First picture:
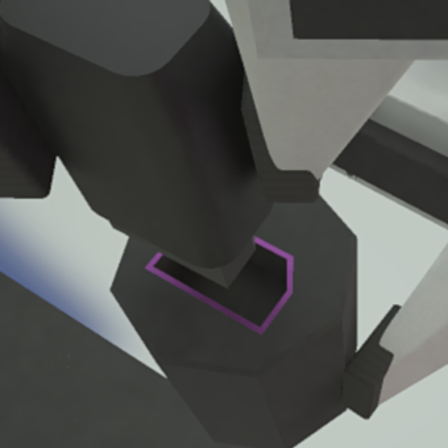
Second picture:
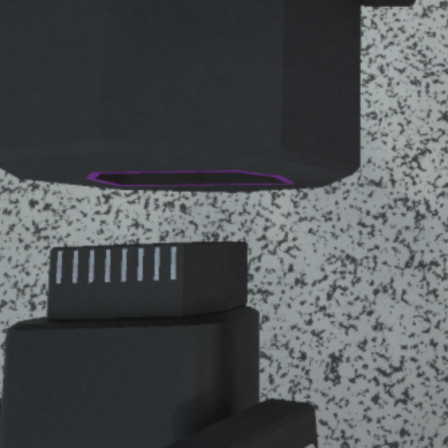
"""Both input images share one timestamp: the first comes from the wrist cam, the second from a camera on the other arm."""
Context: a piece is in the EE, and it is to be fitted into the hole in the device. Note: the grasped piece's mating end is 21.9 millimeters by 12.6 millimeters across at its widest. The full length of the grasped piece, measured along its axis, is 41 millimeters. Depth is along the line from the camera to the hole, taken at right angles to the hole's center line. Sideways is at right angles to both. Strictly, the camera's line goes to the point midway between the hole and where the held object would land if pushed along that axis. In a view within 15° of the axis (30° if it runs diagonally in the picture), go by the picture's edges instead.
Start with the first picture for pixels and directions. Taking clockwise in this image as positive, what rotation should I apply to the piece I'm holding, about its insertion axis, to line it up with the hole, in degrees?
+2.0°
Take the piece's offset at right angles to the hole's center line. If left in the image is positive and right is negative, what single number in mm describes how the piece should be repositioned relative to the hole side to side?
-3.1 mm
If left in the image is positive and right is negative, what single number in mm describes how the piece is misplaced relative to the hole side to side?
+3.1 mm
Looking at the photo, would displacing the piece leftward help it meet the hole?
No
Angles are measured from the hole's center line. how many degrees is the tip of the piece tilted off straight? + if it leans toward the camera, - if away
-1.9°
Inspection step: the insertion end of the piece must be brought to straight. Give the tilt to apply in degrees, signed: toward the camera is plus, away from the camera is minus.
1.9°
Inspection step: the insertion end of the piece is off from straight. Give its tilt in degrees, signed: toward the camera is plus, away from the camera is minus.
-1.9°
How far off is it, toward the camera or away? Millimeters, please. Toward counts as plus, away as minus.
-4.0 mm
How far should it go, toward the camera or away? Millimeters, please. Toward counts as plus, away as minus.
+4.0 mm
